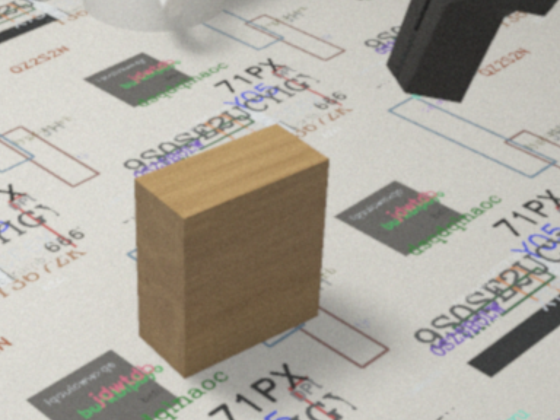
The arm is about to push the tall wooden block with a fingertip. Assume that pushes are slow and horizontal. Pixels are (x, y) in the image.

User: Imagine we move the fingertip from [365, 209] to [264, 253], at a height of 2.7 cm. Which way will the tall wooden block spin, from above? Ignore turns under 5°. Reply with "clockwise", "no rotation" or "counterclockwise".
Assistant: no rotation
